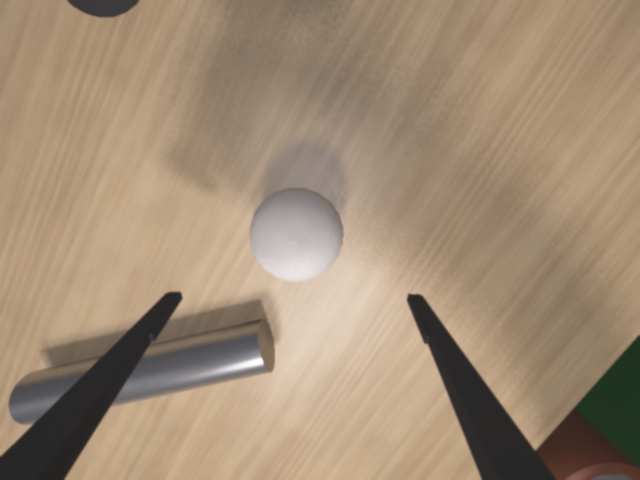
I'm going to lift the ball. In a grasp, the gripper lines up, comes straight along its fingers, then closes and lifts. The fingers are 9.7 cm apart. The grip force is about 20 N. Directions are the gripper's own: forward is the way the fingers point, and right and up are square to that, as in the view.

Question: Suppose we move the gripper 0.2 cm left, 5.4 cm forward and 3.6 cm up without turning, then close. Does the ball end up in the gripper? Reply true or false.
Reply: false

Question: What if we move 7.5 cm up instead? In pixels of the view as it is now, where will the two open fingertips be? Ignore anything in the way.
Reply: (131, 100) and (443, 104)

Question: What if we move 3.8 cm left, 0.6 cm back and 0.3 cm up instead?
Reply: (80, 295) and (318, 298)

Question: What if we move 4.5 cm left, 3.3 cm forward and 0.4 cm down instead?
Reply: (125, 261) and (305, 263)
